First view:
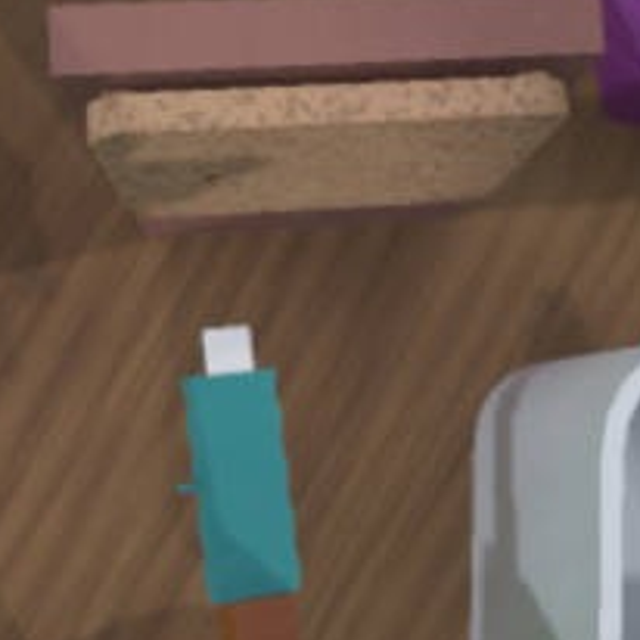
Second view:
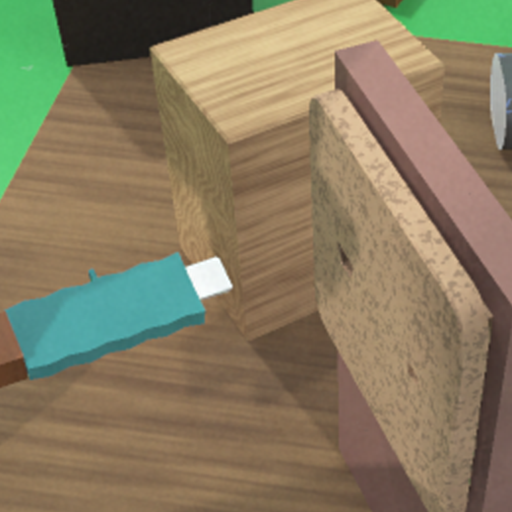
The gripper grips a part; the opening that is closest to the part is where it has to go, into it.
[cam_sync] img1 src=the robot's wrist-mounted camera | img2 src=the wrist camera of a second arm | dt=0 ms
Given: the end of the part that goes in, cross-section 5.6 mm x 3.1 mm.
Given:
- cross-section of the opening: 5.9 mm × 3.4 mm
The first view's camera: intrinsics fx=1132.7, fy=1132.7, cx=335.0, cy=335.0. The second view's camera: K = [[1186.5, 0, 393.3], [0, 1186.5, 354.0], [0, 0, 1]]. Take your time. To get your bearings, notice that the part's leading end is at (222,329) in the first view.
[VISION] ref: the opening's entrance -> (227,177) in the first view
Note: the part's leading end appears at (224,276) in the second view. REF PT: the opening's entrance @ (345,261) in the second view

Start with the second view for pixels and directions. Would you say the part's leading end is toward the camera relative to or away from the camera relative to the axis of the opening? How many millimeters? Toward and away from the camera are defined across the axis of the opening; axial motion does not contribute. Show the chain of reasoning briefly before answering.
The second view: tip at (224,276), opening at (345,261)
The first view: tip at (222,329), opening at (227,177)
Let g be the gap along the axis, d the offset away from the second view's camera, and s the offset downward in the second view
s ≈ -3.1 mm
In the second view it looks 17.8 mm out along the axis: 0.96 g + 0.27 d = 17.8
In the first view it looks -1.6 mm across the axis (right is positive): -0.67 d + 0.74 s = -1.6
Solving: g = 18.8 mm, d = -1.0 mm
Final answer: 1.0 mm toward
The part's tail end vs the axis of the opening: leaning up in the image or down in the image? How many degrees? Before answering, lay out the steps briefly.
Tip at (224,276)
30 mm back along its center line: (25,342)
If it were straight, that would be at (23,336)
The difference has a component of 6.1 px down in the image
At about 7.13 px/mm, that's 6.1 / 7.13 = 0.9 mm
Its tail end leans asin(0.9 / 30) = 2° that way, so its tip points up in the image
Final answer: 2 degrees down
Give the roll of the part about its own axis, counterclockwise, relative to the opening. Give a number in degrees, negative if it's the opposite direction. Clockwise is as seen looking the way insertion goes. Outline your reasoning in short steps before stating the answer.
Across its tip, its midline runs from (217,261) to (231,292)
Matched to the opening, that would run from (217,264) to (232,288)
So it's rolled about 17° clockwise
Final answer: -17
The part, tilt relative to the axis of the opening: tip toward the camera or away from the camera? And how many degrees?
3 degrees away
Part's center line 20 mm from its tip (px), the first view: (243,498)
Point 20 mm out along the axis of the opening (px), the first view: (236,340)
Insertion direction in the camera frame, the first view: [-0.07, -1.00, 0.07]
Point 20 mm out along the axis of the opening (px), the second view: (222,299)
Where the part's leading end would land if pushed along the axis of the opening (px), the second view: (341,241)
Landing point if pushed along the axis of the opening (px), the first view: (213,173)
